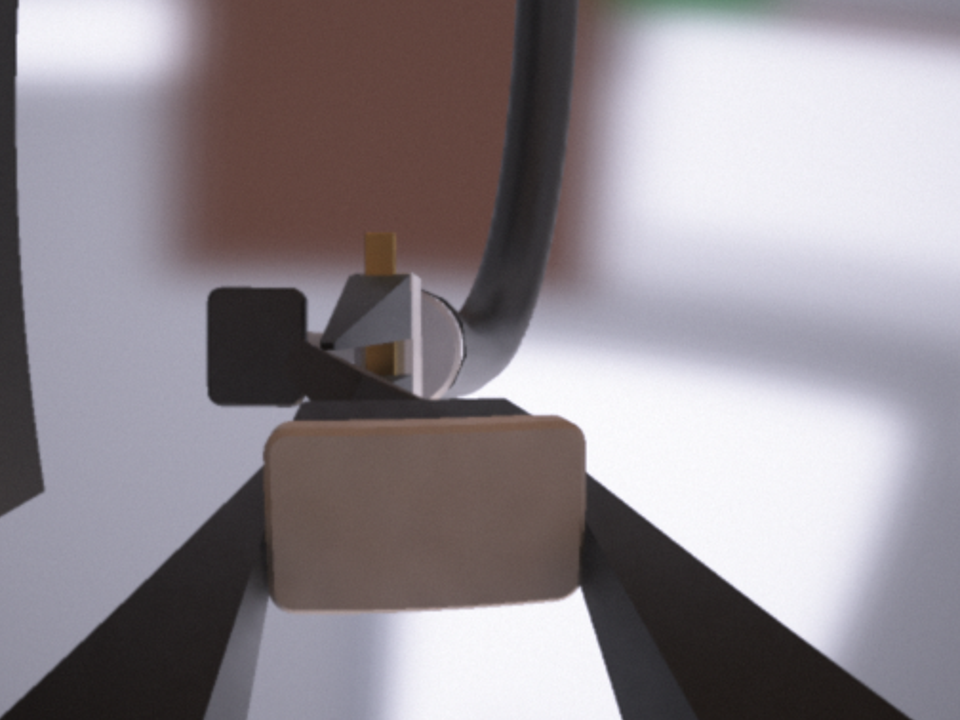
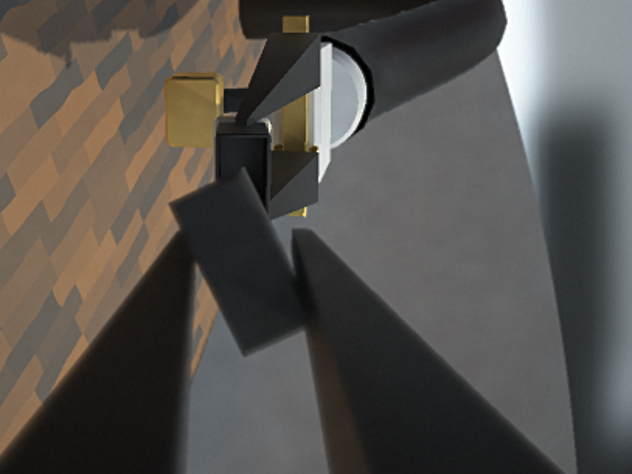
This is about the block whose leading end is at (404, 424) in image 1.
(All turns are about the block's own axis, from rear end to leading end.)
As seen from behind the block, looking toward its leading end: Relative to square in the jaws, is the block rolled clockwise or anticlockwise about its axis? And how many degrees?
anticlockwise, 26°
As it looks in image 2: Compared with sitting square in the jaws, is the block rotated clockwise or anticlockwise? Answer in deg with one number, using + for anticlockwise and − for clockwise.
26
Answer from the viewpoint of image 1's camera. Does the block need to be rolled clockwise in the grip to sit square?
no
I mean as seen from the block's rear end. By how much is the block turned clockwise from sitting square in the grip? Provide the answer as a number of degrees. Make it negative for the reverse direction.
-26
